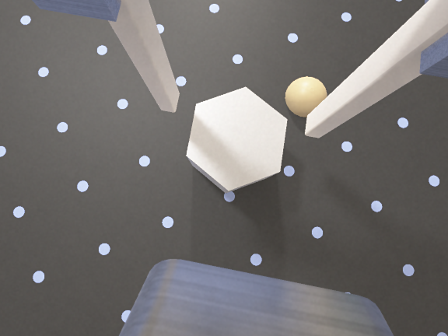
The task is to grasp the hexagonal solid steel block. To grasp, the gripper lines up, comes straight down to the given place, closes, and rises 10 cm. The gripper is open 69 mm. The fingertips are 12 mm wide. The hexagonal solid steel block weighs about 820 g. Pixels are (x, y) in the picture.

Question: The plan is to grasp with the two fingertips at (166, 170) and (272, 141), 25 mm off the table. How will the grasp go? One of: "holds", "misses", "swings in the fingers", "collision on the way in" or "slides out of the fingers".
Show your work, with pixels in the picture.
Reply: Way in: a finger hits the hexagonal solid steel block at (286, 122).
Answer: collision on the way in
